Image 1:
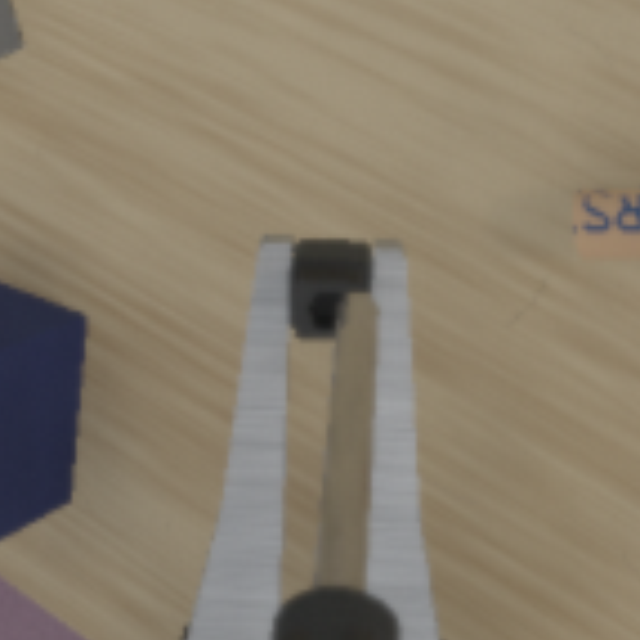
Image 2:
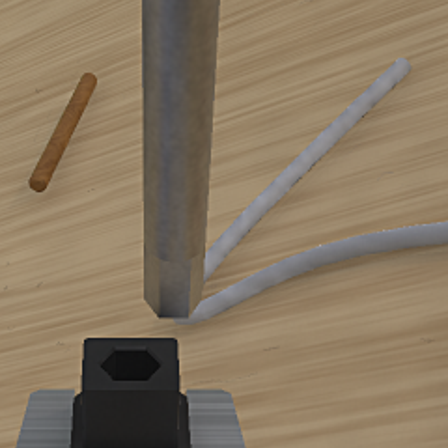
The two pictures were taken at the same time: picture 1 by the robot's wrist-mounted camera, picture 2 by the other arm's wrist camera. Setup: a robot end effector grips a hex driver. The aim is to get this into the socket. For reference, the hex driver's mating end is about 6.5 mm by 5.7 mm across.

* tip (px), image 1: (358, 306)
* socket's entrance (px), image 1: (328, 311)

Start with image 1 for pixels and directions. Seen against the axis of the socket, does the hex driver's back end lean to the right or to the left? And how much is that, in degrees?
left, 1°

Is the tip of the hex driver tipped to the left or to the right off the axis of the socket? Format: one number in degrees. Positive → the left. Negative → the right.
-1
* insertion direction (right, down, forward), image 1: [0.07, -0.50, 0.87]
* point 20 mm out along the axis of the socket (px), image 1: (325, 348)

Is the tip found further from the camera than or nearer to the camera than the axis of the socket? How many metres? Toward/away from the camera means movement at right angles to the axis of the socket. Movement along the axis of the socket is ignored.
nearer, 0.003 m

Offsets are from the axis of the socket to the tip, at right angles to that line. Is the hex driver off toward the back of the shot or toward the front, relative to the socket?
Toward the front
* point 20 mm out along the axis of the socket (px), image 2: (130, 206)
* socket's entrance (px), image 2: (130, 363)
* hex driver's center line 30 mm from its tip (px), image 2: (178, 83)
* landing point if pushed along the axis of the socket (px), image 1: (359, 295)
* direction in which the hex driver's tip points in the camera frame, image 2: [0.02, 0.58, 0.81]
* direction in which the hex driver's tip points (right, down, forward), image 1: [0.09, -0.71, 0.69]

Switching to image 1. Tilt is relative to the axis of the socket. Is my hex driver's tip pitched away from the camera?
No.

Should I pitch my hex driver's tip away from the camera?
Yes.
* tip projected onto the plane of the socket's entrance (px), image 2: (171, 347)
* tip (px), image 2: (173, 301)

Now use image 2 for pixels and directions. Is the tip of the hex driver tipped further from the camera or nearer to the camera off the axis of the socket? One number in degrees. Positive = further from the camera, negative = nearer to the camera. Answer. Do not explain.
16

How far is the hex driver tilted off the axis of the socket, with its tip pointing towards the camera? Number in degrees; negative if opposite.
-16
